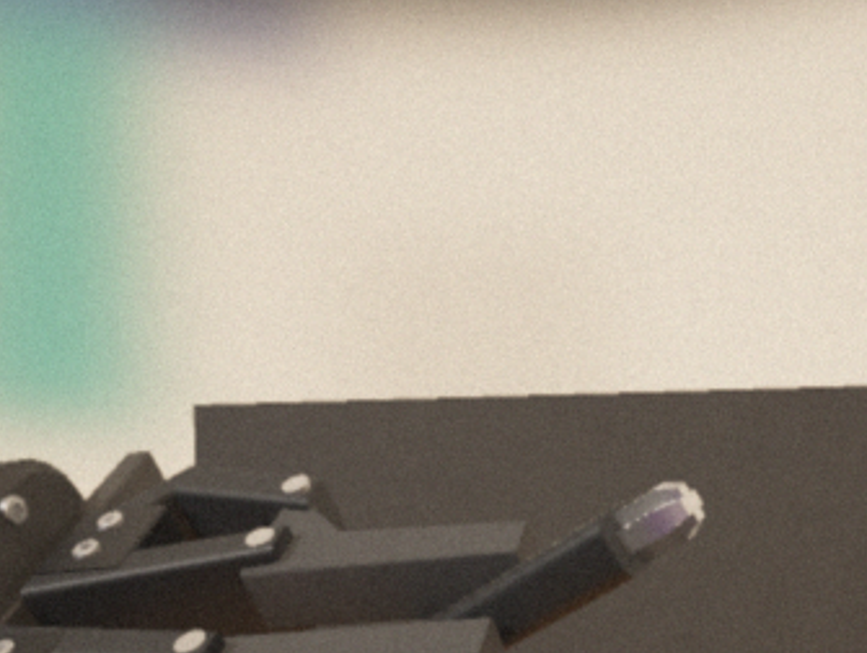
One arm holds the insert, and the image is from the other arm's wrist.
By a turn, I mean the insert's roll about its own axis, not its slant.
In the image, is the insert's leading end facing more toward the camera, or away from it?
toward

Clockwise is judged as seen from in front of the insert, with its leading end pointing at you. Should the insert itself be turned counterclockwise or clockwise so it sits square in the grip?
counterclockwise

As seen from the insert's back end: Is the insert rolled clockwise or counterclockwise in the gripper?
counterclockwise
